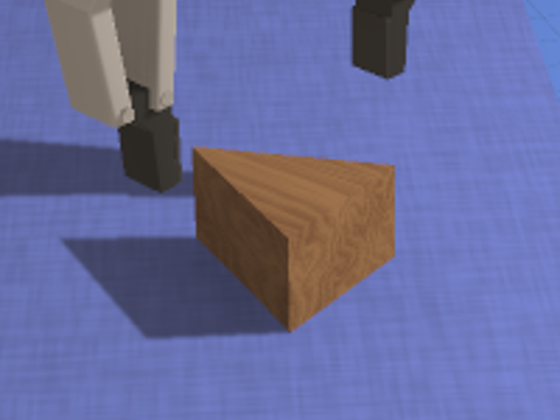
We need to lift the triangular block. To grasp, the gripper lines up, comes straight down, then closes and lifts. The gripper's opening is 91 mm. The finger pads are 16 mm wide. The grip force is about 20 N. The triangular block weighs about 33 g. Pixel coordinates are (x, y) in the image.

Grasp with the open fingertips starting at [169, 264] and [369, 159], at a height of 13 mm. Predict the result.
It's held firmly, and lifts cleanly.
